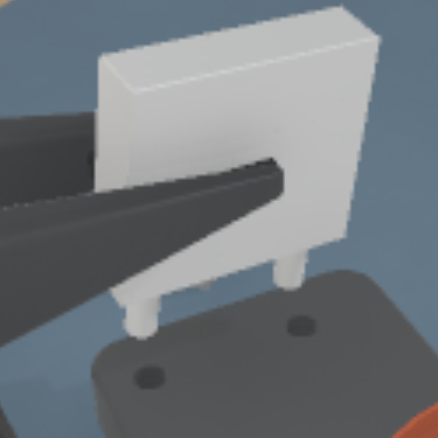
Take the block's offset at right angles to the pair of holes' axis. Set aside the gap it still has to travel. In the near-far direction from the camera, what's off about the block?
It's too far from the camera.
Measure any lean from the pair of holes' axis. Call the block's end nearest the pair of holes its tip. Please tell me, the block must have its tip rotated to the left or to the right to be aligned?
To the right.
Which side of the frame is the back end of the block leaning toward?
Right
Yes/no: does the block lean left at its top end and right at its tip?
no
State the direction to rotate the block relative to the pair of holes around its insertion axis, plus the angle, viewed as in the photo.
clockwise, 6°
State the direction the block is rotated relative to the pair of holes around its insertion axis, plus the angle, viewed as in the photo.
counterclockwise, 6°
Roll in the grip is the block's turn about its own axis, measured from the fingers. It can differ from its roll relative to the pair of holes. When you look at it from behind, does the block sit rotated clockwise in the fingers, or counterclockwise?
counterclockwise
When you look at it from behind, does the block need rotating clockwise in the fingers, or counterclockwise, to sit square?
clockwise
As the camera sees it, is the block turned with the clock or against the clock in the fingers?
against
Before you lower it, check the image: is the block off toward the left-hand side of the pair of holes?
Yes
